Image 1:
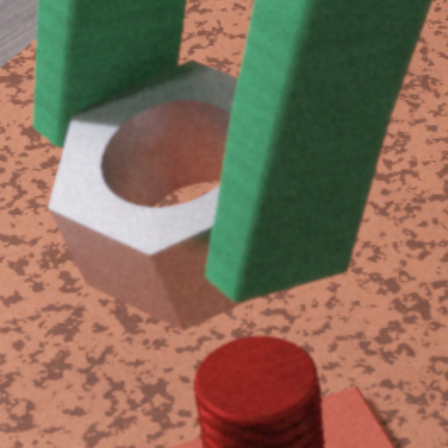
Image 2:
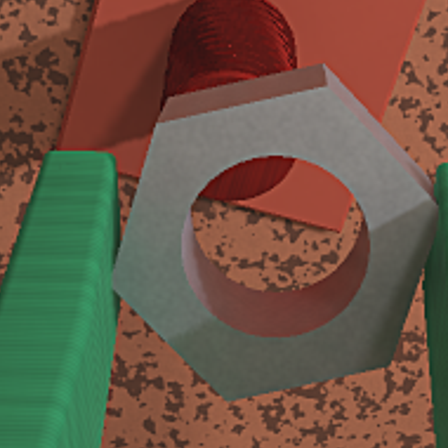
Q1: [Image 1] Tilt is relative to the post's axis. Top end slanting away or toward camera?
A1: toward
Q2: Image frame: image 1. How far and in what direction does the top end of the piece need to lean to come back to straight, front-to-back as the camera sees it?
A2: 8° away from the camera
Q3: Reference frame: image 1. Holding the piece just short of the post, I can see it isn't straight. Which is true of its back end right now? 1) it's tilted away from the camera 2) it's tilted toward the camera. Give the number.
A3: 2
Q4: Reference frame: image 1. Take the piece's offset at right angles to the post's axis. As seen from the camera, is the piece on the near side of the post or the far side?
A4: far
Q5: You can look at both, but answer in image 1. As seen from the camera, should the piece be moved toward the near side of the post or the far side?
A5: near
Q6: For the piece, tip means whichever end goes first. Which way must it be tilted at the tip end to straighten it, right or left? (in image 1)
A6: left
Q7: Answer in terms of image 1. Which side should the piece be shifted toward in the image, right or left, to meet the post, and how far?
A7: Right, 5.2 mm
